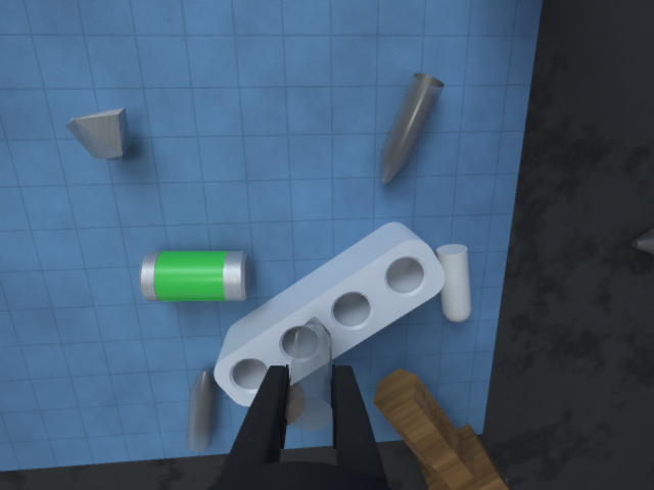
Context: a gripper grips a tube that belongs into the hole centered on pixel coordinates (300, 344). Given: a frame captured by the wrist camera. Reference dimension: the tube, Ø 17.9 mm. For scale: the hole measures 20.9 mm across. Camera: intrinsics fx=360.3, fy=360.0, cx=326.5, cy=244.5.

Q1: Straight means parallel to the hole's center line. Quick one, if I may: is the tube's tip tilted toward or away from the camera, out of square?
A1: Toward
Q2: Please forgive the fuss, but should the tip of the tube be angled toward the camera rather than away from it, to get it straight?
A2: No
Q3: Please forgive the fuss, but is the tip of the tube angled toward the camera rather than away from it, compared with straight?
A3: Yes
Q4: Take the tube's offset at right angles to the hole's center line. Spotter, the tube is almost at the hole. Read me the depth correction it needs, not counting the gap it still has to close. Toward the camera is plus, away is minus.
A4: -19 mm
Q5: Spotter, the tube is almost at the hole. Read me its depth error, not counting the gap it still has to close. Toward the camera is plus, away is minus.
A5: +19 mm
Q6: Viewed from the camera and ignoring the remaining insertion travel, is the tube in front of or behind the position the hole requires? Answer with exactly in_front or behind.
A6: in_front
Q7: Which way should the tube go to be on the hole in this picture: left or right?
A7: left
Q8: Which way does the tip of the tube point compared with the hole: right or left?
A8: Right
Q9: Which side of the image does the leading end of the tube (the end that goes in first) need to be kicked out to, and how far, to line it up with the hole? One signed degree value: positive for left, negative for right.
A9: 5°
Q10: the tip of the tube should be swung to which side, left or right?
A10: left
